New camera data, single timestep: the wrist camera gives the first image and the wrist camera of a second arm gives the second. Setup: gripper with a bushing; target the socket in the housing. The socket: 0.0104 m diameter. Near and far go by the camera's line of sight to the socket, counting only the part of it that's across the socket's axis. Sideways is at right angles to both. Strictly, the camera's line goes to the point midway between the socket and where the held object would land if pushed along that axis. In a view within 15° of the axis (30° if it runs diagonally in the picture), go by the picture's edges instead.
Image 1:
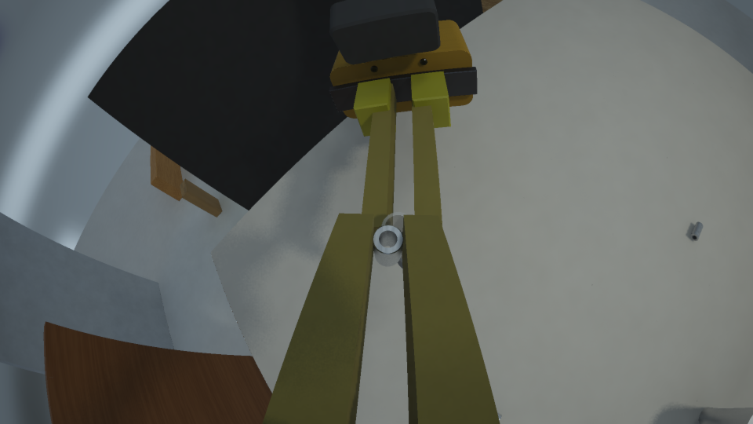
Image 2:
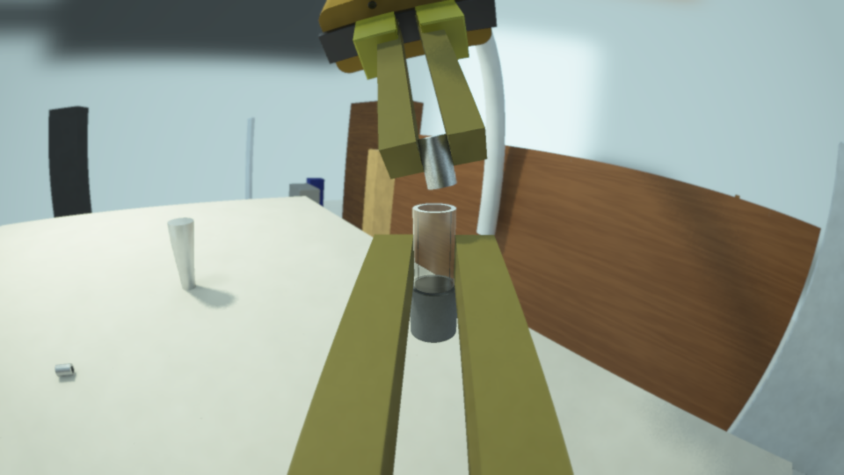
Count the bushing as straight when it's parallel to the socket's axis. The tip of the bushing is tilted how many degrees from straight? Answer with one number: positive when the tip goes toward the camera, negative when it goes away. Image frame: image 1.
-7°
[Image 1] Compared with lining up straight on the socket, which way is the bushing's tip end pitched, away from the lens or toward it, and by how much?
Away from the lens, 7°
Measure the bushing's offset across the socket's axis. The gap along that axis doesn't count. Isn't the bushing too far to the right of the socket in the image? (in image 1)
No
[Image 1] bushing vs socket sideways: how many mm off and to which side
8.4 mm, left
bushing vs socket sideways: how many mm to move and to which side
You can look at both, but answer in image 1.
8.4 mm, right
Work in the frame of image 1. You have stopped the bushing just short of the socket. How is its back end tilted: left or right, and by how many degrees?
Right, 10°
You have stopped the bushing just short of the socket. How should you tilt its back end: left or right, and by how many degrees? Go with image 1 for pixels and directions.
Left, 10°
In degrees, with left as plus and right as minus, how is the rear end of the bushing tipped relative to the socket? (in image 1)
-10°
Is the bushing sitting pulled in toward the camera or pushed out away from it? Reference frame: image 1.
Pulled in toward the camera, 10.0 mm.
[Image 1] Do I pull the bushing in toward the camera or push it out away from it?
Push it out away from the camera, 10.0 mm.
